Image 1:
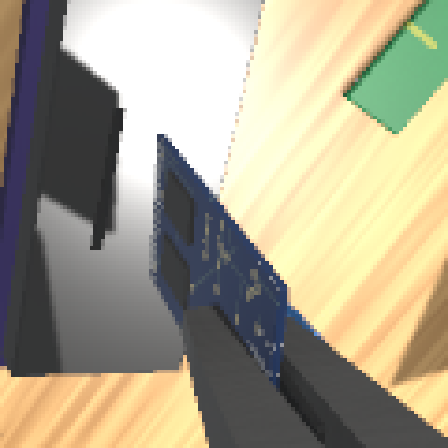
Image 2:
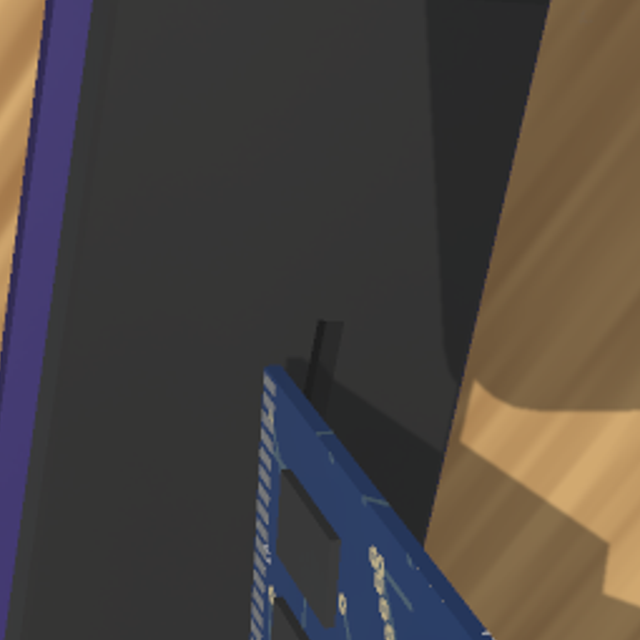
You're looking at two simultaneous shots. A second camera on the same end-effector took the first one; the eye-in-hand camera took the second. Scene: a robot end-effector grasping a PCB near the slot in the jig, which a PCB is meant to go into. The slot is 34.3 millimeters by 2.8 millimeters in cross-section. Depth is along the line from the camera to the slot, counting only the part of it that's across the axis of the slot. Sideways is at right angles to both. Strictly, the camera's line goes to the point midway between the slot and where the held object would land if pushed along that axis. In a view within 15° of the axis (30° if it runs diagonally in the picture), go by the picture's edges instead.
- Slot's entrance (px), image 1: [107, 181]
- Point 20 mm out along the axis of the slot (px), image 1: [139, 223]
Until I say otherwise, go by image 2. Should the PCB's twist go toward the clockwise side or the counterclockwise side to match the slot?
clockwise
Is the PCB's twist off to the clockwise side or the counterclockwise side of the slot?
counterclockwise
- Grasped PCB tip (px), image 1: [157, 207]
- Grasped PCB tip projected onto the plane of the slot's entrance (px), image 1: [137, 182]
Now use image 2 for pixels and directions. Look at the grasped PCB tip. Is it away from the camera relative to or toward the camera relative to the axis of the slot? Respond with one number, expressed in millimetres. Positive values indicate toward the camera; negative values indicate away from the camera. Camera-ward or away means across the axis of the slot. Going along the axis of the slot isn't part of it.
4.1
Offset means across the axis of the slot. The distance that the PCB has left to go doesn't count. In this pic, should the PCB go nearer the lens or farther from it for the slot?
Farther
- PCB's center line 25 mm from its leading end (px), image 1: [195, 265]
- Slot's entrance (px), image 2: [301, 470]
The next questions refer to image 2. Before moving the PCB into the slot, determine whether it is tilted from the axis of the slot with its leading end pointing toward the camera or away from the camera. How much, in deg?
3 deg toward
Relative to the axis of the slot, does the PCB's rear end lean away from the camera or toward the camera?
Away
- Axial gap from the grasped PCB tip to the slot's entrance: 12.1 mm
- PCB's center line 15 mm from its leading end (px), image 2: [309, 584]
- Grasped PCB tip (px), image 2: [263, 514]
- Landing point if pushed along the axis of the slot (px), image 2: [238, 464]
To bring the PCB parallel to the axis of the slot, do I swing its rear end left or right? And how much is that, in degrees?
3 deg left
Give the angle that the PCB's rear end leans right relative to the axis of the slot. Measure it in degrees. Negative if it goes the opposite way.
3
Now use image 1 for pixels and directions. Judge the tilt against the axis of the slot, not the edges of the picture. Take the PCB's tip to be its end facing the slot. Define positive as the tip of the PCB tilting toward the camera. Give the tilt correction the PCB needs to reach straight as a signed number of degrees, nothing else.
3
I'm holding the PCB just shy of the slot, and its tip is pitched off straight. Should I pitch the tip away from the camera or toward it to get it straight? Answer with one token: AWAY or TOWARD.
TOWARD
